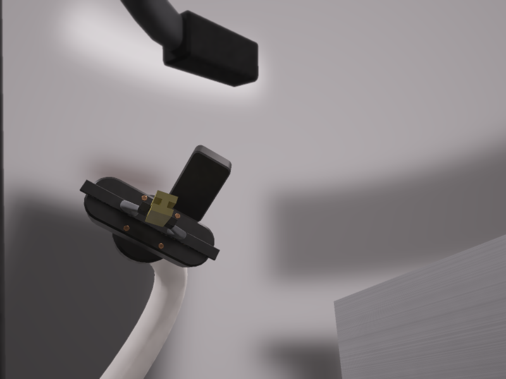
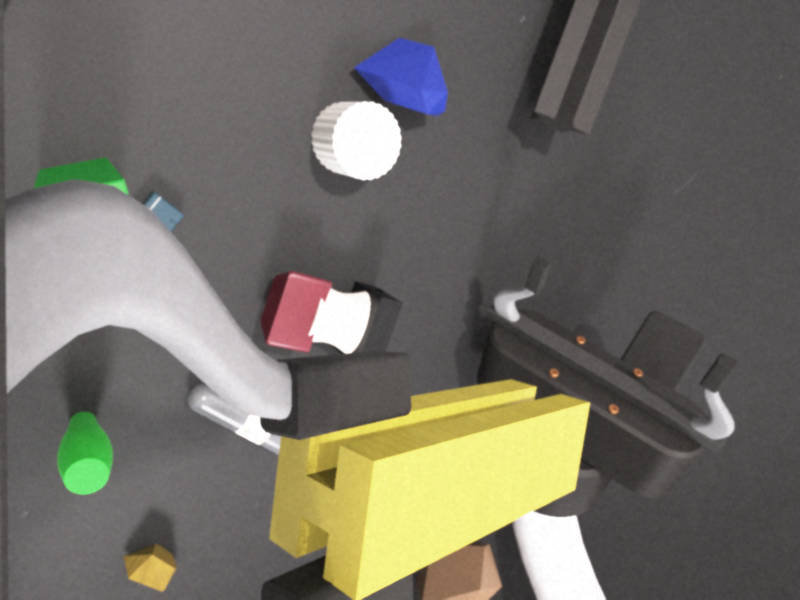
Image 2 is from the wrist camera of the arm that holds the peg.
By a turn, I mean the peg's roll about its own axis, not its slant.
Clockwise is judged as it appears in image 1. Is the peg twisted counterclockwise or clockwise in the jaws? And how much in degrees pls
Counterclockwise, 10°
